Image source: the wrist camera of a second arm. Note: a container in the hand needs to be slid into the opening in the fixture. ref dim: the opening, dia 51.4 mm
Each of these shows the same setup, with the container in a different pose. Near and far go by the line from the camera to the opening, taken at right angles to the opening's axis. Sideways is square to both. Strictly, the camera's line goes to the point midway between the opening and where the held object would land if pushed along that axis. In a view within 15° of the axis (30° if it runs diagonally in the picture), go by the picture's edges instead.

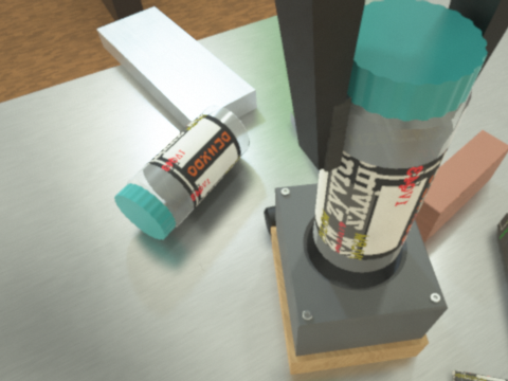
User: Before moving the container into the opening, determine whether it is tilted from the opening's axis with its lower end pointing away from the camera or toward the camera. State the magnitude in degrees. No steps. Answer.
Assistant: 0°
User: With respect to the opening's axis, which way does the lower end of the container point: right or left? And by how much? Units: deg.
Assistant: 0°
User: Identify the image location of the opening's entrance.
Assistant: [355, 243]
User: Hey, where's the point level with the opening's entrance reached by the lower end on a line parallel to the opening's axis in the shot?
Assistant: [355, 243]
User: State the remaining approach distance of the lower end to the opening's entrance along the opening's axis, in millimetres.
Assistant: 8 mm

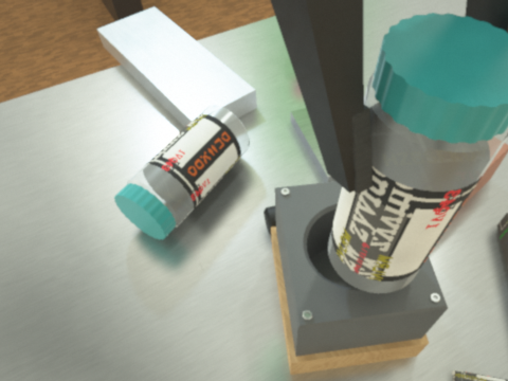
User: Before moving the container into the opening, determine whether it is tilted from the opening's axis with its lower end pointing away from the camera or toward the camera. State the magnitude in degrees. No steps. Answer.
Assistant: 2° toward
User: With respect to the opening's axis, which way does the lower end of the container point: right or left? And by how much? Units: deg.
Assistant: 2° left
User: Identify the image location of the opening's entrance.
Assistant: [355, 243]
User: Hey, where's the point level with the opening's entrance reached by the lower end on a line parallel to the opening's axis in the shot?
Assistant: [369, 263]
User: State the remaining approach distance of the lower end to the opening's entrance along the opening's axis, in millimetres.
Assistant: 9 mm

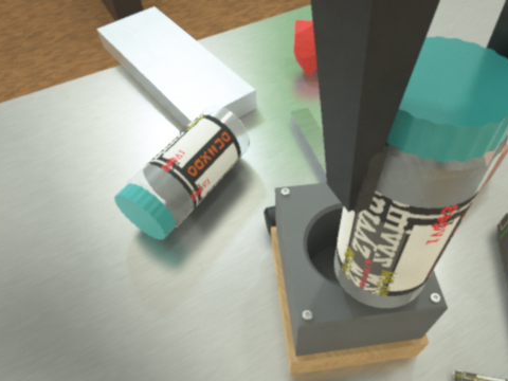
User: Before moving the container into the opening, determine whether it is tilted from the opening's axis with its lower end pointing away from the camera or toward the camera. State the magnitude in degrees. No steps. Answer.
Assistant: 2° toward
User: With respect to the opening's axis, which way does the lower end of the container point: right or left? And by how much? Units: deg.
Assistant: 1° right
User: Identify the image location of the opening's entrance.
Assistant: [355, 243]
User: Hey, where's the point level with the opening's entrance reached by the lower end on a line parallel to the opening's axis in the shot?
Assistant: [377, 272]
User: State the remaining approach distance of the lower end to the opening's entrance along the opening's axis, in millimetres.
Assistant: 4 mm

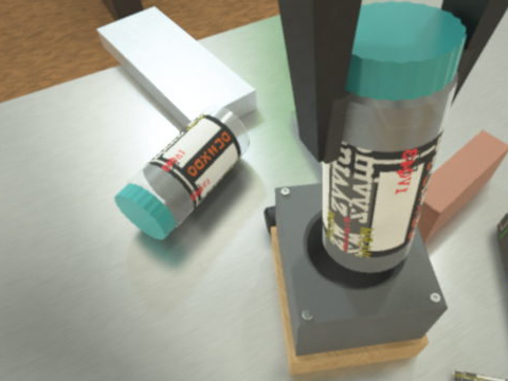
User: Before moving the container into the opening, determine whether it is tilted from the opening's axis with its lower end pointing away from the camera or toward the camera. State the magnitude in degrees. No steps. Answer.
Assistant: 5° toward
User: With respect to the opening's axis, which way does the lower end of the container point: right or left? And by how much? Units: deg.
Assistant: 6° right
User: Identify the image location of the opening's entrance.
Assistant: [355, 243]
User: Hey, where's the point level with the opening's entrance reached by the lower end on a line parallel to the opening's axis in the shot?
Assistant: [364, 243]
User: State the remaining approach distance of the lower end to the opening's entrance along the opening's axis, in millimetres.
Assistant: 4 mm

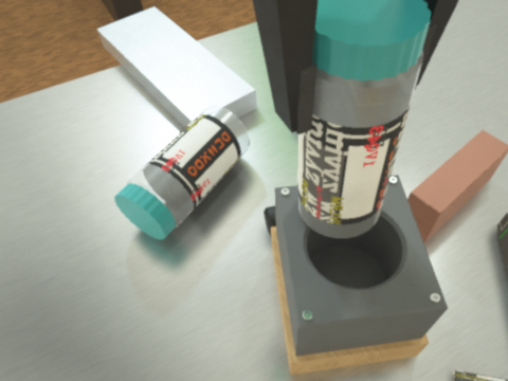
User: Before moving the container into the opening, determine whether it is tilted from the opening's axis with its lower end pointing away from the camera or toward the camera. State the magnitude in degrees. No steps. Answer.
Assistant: 1° toward
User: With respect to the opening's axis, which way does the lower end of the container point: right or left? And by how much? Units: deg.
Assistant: 2° right
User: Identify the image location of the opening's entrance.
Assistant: [355, 243]
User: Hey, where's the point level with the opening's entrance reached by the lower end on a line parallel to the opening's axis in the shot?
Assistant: [338, 208]
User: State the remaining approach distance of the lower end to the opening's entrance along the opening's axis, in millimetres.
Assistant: 2 mm

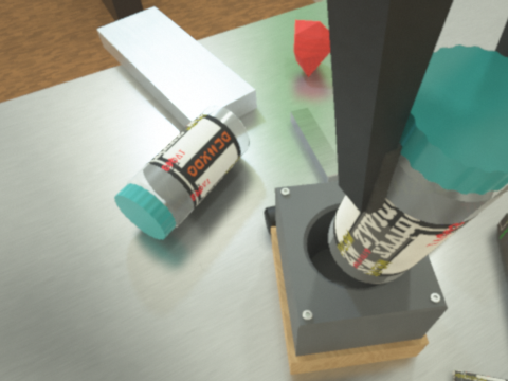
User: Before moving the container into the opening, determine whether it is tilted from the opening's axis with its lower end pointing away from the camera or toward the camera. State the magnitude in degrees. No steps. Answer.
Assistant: 9° away
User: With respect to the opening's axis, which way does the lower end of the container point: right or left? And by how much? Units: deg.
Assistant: 9° left
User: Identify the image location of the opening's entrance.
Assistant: [355, 243]
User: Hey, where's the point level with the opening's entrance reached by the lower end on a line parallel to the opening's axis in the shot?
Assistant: [369, 247]
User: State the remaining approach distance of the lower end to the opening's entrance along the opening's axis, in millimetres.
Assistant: 5 mm

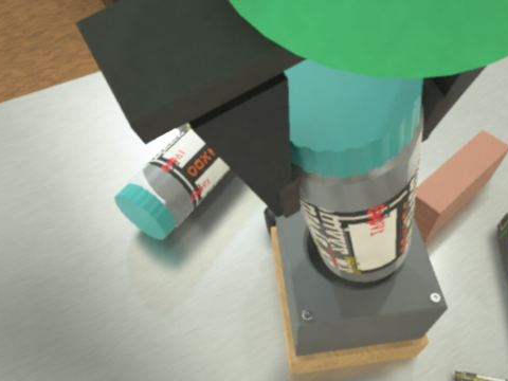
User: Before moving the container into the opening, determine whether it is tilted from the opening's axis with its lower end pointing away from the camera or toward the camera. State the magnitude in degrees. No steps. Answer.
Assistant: 12° away
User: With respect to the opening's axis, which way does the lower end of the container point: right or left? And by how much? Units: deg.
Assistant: 10° right
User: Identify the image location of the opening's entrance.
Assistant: [355, 243]
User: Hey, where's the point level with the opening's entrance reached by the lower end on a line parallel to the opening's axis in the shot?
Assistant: [360, 250]
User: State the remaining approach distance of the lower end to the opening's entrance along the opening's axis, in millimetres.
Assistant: 10 mm

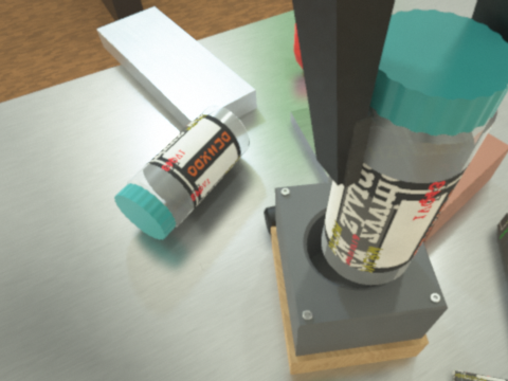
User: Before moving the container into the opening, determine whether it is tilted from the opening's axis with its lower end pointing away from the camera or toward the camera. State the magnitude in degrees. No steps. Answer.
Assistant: 1° toward
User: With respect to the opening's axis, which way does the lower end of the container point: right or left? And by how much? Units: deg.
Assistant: 2° left
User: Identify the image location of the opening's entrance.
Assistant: [355, 243]
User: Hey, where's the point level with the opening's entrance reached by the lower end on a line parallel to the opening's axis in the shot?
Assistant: [363, 254]
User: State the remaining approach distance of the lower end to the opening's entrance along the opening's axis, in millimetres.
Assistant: 8 mm
